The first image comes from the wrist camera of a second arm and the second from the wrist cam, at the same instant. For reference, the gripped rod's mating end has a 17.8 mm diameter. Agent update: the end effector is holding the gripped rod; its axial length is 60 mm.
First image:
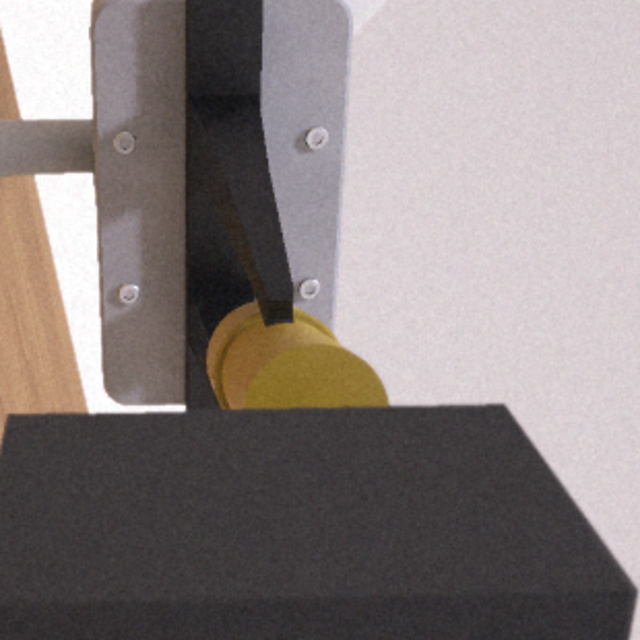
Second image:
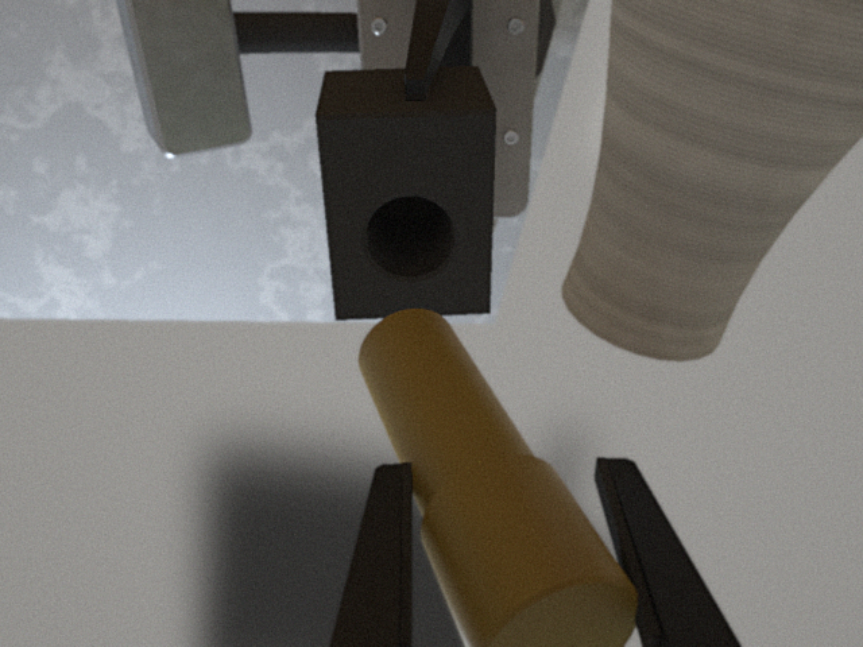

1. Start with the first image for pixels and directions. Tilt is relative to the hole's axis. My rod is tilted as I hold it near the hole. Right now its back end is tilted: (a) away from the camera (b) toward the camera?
a
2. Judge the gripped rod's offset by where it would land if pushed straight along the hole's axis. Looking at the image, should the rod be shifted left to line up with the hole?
Yes
